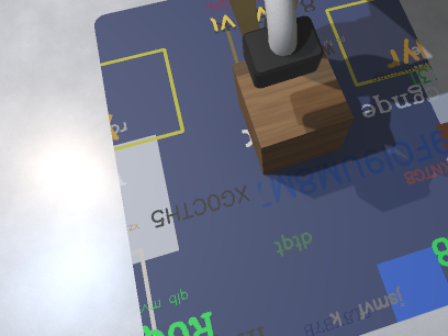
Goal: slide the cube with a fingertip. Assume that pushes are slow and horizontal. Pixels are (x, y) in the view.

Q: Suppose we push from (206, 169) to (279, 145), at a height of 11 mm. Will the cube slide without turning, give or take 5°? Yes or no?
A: No
